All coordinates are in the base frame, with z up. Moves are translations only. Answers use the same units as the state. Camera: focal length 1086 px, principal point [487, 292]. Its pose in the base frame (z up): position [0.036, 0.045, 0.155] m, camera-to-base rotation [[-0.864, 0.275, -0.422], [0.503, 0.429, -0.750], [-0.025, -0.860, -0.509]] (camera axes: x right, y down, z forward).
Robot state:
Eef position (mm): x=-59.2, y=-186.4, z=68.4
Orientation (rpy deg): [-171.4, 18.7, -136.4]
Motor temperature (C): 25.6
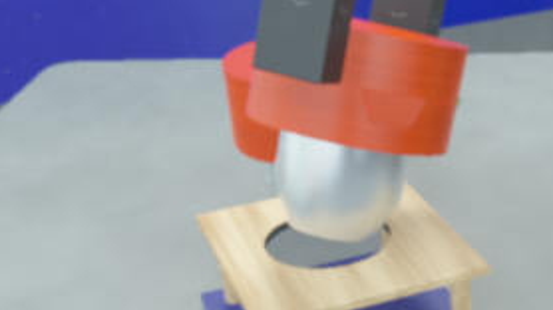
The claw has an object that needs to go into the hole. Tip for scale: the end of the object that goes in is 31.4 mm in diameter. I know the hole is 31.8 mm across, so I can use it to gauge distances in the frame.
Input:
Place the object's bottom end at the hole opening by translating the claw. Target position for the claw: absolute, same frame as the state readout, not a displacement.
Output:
x=-59.2, y=-189.4, z=64.6

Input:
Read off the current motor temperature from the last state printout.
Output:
25.6 C
